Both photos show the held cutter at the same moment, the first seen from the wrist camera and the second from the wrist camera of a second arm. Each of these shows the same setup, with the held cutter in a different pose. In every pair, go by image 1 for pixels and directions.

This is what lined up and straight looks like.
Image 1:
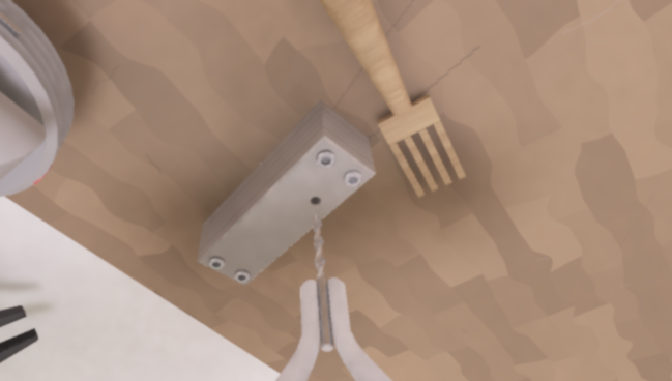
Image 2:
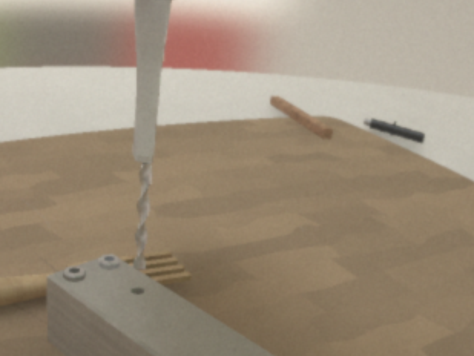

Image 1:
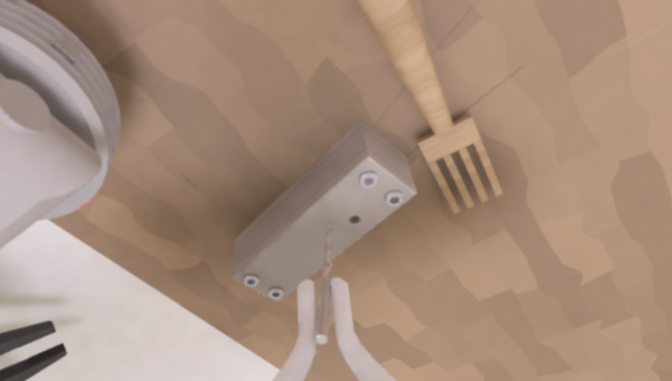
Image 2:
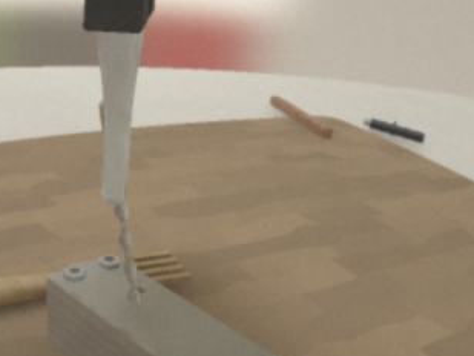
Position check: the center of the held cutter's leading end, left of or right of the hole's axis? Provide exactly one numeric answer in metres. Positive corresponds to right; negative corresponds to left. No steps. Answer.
-0.008
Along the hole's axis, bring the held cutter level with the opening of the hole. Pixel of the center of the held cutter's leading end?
[330, 221]

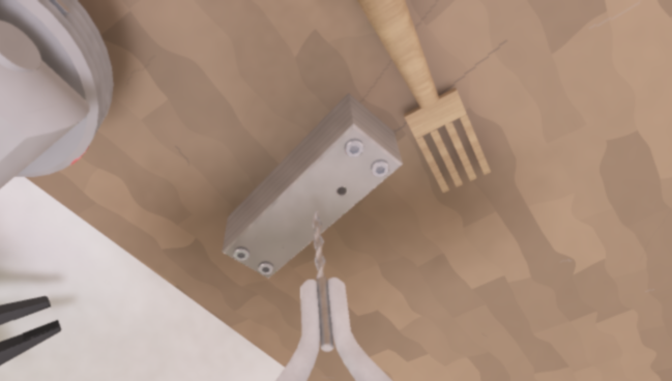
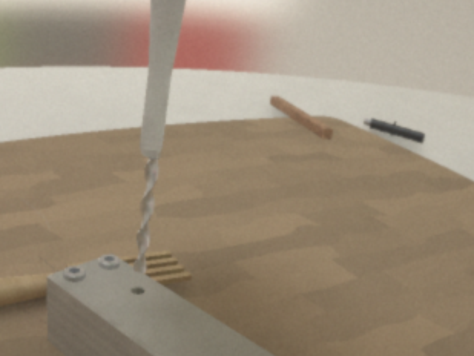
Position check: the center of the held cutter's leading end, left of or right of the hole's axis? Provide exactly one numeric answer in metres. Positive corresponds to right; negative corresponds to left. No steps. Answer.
-0.009
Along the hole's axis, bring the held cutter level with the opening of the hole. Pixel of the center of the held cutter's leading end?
[315, 194]

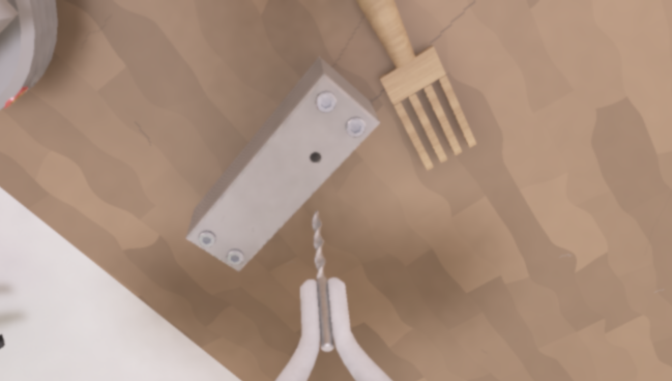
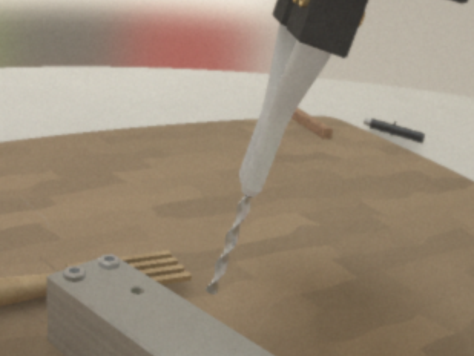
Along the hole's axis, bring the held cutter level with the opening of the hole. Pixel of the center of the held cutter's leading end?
[316, 211]
